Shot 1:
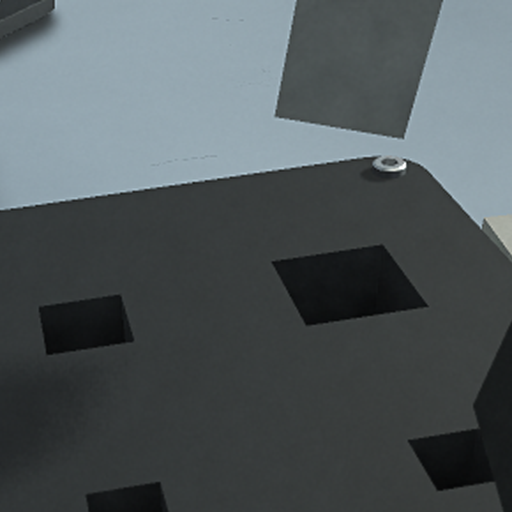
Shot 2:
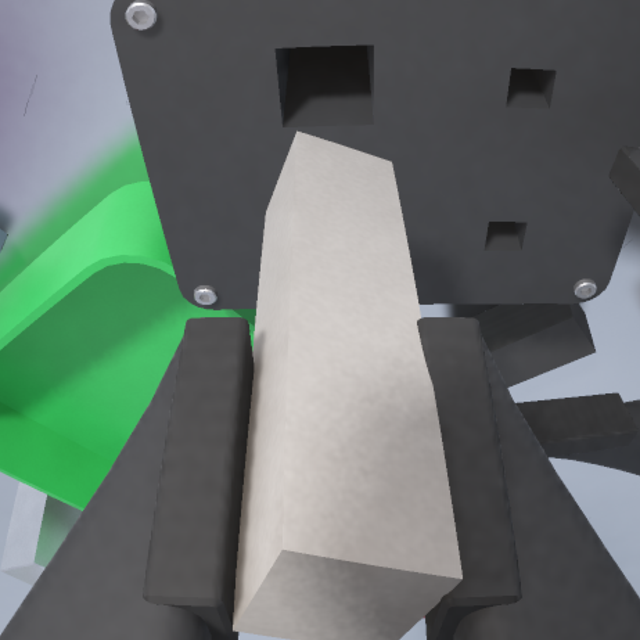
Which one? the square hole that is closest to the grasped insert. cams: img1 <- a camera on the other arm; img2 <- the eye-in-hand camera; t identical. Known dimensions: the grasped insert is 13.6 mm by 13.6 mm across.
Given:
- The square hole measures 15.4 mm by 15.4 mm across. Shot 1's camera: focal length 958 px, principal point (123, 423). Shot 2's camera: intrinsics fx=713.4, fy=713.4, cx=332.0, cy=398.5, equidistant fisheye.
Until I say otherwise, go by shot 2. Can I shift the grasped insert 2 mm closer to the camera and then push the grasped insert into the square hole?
No. Tilt the grasped insert's tail end 9° farther from the camera, pivoting on its tip. Twist it 23° counterclockwise, as seen from its tail end. Then make that move, and slide it straight in.

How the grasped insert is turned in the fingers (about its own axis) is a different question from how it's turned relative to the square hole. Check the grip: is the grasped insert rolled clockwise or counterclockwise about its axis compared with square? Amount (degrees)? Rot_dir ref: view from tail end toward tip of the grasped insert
21° clockwise

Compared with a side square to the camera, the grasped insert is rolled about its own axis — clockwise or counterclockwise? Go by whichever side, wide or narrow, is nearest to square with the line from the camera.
clockwise

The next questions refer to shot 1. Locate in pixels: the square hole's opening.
(346, 283)

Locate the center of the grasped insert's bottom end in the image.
(342, 103)

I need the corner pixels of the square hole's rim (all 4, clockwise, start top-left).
(271, 261), (382, 244), (428, 306), (306, 326)

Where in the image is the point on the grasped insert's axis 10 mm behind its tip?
(364, 10)

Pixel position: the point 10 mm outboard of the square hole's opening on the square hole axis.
(352, 212)

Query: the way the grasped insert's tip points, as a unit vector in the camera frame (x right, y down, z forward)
[-0.08, 0.75, 0.65]

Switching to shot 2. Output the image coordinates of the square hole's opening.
(326, 87)

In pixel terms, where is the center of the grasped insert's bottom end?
(327, 187)

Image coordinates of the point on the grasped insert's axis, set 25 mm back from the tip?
(331, 297)

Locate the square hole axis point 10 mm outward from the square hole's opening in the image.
(325, 119)

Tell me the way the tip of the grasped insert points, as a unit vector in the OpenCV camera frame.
[-0.02, -0.72, 0.69]

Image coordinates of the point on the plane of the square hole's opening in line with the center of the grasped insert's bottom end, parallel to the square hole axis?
(328, 99)

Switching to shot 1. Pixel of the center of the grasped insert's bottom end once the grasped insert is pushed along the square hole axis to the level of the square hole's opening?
(328, 286)

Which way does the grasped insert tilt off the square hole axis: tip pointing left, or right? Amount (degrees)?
9° left

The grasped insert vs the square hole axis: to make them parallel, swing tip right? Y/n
yes
